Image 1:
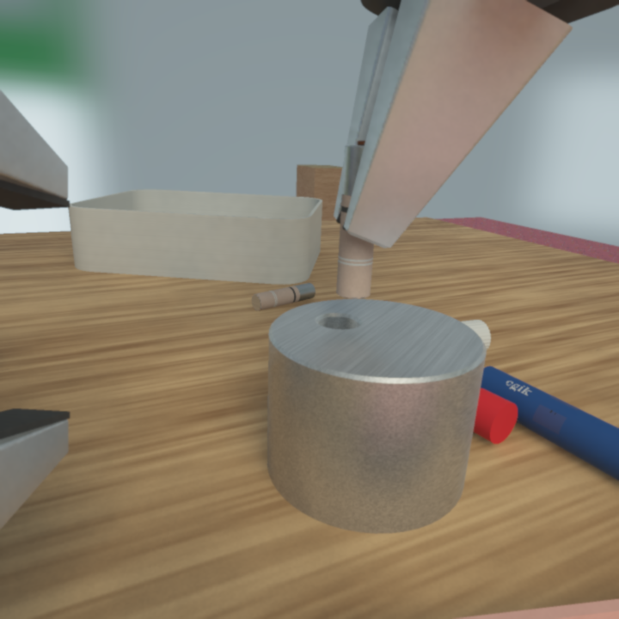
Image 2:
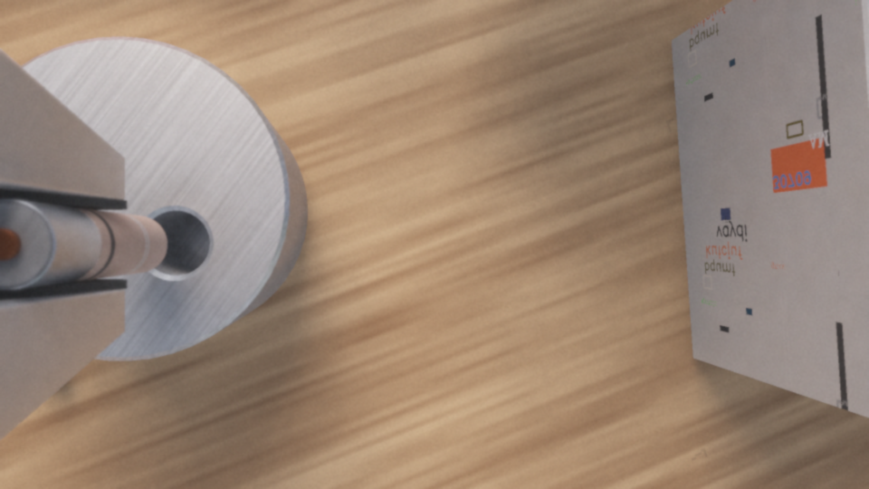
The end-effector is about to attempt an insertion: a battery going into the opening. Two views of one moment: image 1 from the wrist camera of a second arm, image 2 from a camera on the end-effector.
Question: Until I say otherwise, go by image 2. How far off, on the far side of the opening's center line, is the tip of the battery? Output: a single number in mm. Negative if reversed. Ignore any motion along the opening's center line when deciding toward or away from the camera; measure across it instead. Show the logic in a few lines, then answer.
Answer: Image 2: tip at (138, 244), opening at (174, 243)
Image 1: tip at (352, 294), opening at (338, 320)
Let g be the gap along the axis, d the offset away from image 2's camera, and s the offset downward in image 2
s ≈ 0.3 mm
In image 2 it looks 6.2 mm out along the axis: 0.27 g + 0.96 d = 6.2
In image 1 it looks 8.5 mm out along the axis: 0.94 g + 0.06 d + 0.34 s = 8.5
Solving: g = 8.7 mm, d = 4.0 mm
Answer: 4.0
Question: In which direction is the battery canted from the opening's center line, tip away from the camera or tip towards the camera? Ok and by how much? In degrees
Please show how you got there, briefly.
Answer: Tip at (138, 244)
30 mm back along its center line: (62, 244)
If it were straight, that would be at (62, 244)
The difference has a component of 0.0 px towards the camera
At about 7.77 px/mm, that's 0.0 / 7.77 = 0.0 mm
Its rear end leans asin(0.0 / 30) = 0° that way
Answer: 0°
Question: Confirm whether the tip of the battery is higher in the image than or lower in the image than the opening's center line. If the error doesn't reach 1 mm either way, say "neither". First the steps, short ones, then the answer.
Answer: Tip at (138, 244), opening at (174, 243)
Gap along the axis ≈ 8.7 mm
Pushed straight in, it lands at (153, 244)
Its miss has a component of 1.4 px down in the image
Scale that way ≈ 5.08 px/mm
Offset = 1.4 / 5.08 = 0.3 mm
Answer: neither
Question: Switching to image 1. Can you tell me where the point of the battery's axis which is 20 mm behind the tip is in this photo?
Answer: (357, 230)
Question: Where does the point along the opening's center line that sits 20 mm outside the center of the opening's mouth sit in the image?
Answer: (342, 258)
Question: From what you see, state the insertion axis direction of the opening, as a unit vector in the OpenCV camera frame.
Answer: [-0.04, 0.94, 0.33]
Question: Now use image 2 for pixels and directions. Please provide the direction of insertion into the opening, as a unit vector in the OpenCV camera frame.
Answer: [-0.12, 0.00, 0.99]
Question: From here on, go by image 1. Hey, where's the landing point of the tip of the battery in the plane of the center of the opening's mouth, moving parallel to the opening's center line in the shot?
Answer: (351, 320)
